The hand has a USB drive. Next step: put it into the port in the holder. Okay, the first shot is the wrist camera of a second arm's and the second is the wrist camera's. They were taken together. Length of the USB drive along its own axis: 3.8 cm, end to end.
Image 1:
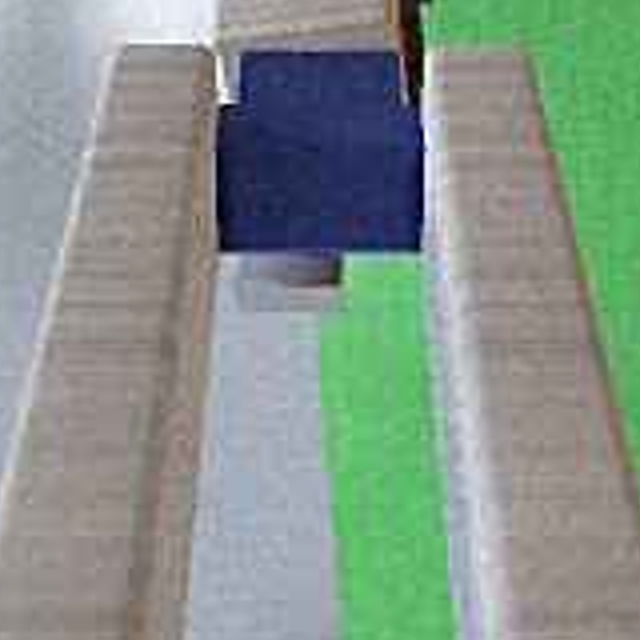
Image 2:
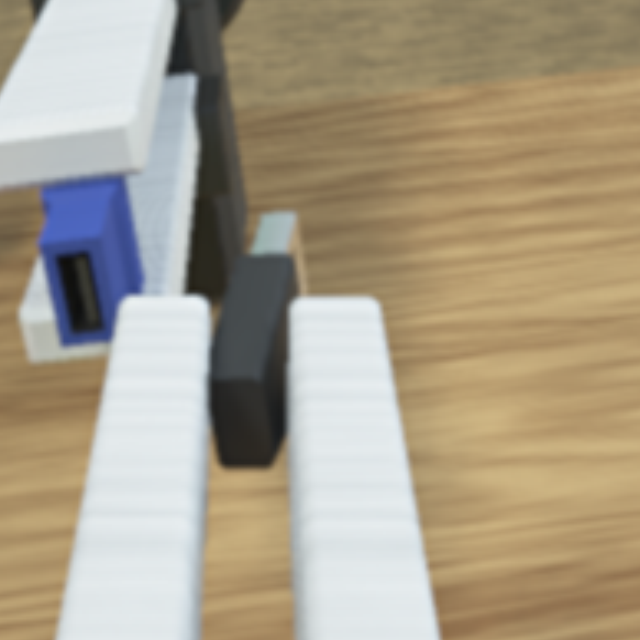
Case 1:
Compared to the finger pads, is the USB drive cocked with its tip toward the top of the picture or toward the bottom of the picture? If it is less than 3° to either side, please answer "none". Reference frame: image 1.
down
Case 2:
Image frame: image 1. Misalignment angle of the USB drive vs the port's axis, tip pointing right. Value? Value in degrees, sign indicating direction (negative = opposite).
-4
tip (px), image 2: (285, 252)
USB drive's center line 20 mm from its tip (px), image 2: (263, 335)
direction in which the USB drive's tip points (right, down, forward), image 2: [0.17, -0.49, 0.86]
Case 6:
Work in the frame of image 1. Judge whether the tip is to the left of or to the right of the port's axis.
left
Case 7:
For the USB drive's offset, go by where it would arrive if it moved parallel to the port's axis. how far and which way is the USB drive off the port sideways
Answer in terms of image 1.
3.1 mm left
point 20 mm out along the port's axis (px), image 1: (320, 3)
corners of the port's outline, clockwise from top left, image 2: (53, 254), (89, 250), (106, 331), (71, 335)
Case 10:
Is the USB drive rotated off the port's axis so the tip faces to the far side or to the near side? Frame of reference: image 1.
far side
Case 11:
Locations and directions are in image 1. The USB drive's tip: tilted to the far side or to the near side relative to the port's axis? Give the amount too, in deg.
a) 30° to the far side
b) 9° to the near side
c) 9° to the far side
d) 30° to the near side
c
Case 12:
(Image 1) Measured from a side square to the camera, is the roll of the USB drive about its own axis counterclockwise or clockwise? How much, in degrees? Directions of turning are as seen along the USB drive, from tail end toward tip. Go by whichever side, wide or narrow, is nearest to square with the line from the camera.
7° clockwise
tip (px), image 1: (287, 299)
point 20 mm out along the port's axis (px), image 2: (61, 365)
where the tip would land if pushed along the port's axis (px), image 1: (287, 314)
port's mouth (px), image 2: (80, 293)
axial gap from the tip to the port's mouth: 2.8 mm
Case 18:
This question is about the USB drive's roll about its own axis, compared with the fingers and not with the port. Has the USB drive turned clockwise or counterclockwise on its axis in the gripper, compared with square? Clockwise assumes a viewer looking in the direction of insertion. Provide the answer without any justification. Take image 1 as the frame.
counterclockwise
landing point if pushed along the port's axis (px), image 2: (284, 243)
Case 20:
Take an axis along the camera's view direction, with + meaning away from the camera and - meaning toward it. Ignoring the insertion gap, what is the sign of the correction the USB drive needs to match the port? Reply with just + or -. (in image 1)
-
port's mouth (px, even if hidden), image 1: (320, 85)
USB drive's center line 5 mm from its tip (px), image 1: (291, 268)
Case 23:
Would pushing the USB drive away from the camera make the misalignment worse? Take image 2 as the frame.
No
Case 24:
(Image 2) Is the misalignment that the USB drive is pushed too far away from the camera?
No
